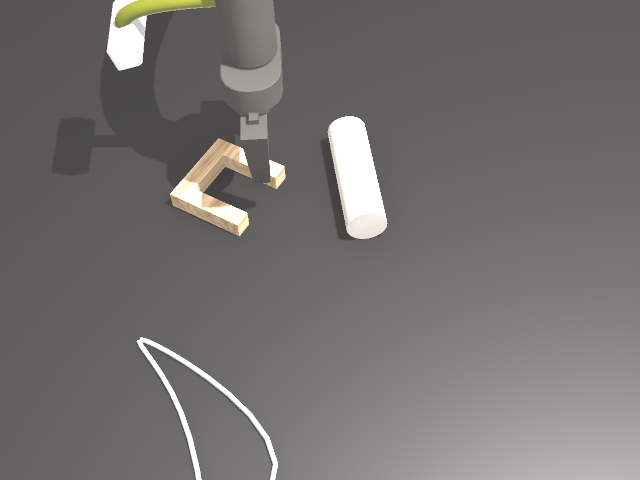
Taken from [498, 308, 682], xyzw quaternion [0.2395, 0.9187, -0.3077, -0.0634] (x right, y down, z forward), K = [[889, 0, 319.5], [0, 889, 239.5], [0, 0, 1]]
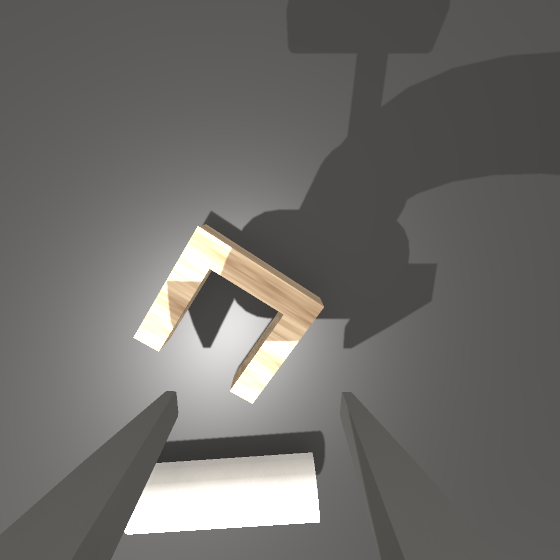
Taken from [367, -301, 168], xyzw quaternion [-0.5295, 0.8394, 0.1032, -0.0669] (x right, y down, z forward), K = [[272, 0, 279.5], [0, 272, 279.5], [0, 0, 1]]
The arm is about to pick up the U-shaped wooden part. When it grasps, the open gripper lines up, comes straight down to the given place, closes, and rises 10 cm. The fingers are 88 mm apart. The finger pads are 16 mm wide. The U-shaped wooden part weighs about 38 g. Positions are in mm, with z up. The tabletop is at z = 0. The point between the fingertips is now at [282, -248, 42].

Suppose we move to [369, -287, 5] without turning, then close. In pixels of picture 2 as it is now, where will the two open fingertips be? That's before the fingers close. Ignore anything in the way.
[182, 218] and [332, 219]

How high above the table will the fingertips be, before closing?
5 mm

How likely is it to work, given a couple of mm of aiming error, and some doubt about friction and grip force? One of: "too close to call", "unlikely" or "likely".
unlikely

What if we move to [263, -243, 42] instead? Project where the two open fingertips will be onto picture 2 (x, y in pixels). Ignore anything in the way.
[187, 431] and [345, 431]

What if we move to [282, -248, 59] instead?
[164, 426] and [348, 427]

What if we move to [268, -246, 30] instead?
[194, 406] and [342, 407]

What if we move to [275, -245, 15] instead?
[194, 382] and [331, 382]

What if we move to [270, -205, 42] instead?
[121, 446] and [278, 447]
